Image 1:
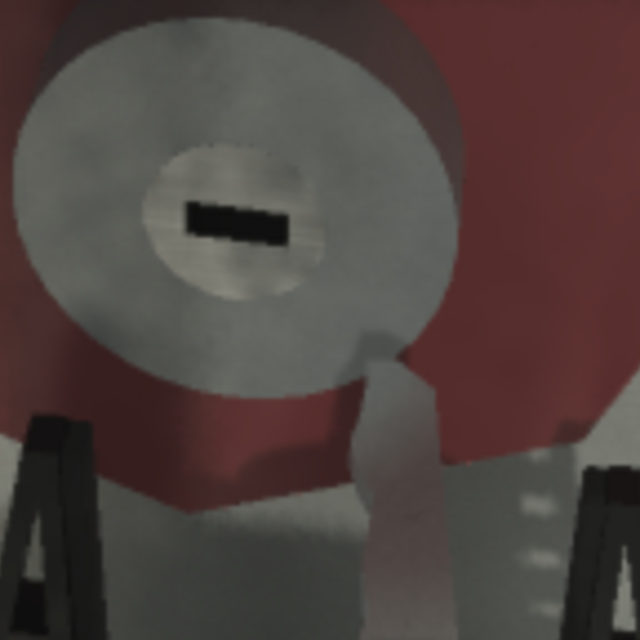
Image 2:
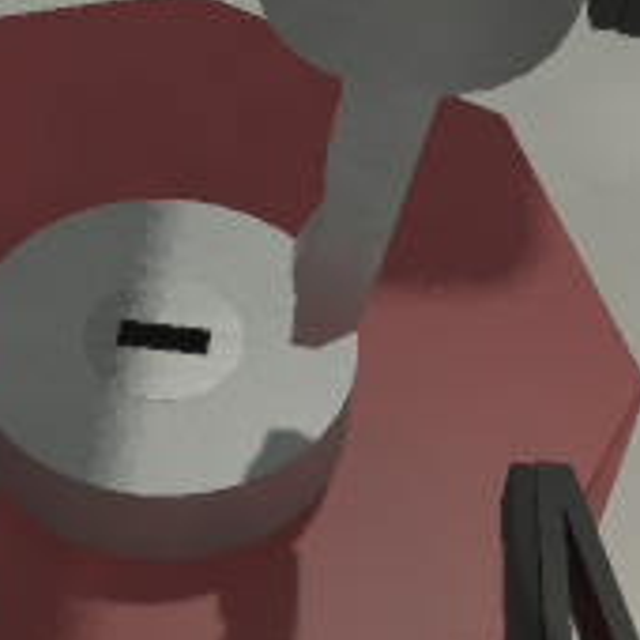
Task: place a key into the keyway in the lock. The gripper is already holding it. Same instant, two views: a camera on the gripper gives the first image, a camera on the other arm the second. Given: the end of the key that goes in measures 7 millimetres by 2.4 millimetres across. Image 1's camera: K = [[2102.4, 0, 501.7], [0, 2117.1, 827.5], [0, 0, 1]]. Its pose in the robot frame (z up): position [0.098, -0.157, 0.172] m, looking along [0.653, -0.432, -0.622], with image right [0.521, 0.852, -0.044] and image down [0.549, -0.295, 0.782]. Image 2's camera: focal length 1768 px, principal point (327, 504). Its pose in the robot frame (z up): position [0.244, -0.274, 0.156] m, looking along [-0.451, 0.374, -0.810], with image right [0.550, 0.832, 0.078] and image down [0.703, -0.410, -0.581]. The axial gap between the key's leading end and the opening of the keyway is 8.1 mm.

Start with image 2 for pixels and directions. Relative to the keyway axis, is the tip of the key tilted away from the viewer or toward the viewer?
Away
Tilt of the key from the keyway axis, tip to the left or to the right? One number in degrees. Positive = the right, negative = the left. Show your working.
Tip at (304, 334)
30 mm back along its center line: (398, 33)
If it were straight, that would be at (337, 17)
The difference has a component of 61.8 px to the right
At about 16.02 px/mm, that's 61.8 / 16.02 = 3.9 mm
Its tail end leans asin(3.9 / 30) = 7° that way, so its tip points to the left
Final answer: -7
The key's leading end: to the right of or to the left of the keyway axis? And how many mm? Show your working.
Tip at (304, 334), keyway at (164, 337)
Gap along the axis ≈ 8.1 mm
Pushed straight in, it lands at (297, 401)
Its miss has a component of 136.8 px to the right
Scale that way ≈ 12.44 px/mm
Offset = 136.8 / 12.44 = 11.0 mm
Final answer: 11.0 mm right
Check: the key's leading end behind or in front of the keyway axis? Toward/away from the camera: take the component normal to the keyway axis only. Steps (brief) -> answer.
Image 2: tip at (304, 334), keyway at (164, 337)
Image 1: tip at (381, 373), keyway at (236, 223)
Let g be the gap along the axis, d the offset away from image 2's camera, and s the offset to the right in image 2
s ≈ 11.0 mm
In image 2 it looks 0.4 mm out along the axis: 0.65 g + 0.76 d - 0.04 s = 0.4
In image 1 it looks 7.5 mm out along the axis: 0.6 g - 0.78 d - 0.18 s = 7.5
Solving: g = 8.2 mm, d = -5.9 mm
Final answer: In front
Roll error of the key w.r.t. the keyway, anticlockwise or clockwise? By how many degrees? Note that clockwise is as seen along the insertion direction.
2° anticlockwise
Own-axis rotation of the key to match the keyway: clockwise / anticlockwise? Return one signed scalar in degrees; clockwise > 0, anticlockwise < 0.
2
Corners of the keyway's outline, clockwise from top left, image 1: (183, 199), (289, 213), (287, 247), (183, 234)
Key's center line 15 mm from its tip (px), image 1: (392, 525)
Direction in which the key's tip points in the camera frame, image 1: [-0.08, -0.80, 0.59]
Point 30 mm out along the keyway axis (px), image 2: (165, 46)
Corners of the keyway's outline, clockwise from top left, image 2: (121, 319), (211, 329), (207, 356), (115, 345)
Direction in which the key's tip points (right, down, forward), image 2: [-0.21, 0.55, 0.81]
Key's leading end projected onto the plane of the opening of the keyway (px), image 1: (390, 301)
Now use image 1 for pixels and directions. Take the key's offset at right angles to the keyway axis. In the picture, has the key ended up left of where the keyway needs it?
No
